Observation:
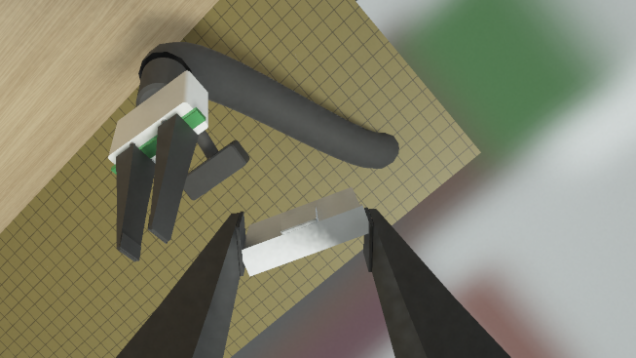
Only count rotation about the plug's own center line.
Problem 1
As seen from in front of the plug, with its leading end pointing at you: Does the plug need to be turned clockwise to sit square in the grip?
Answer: No

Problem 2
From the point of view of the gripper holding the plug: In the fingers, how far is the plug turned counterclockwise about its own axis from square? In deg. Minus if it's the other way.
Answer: +19
